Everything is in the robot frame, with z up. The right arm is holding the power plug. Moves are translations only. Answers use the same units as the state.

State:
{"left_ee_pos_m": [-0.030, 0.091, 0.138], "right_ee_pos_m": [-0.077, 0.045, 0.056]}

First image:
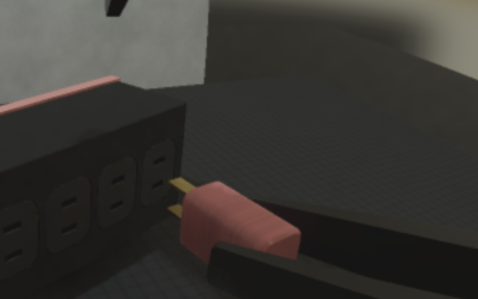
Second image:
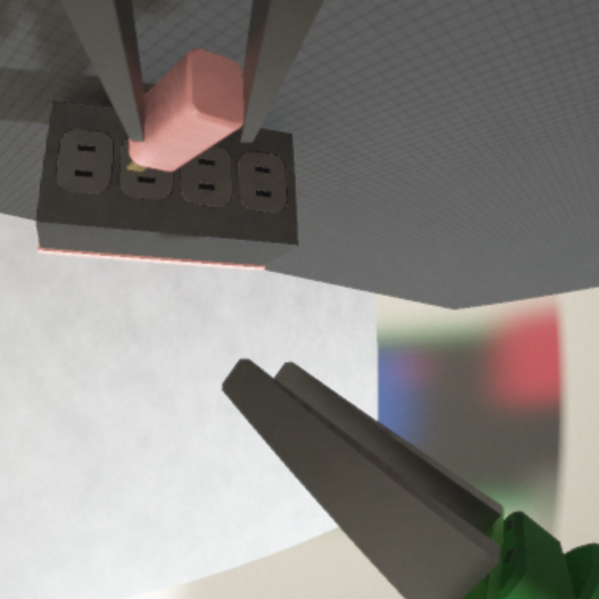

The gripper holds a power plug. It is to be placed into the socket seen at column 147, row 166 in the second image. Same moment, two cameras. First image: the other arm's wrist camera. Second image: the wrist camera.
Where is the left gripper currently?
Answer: [-0.030, 0.091, 0.138]
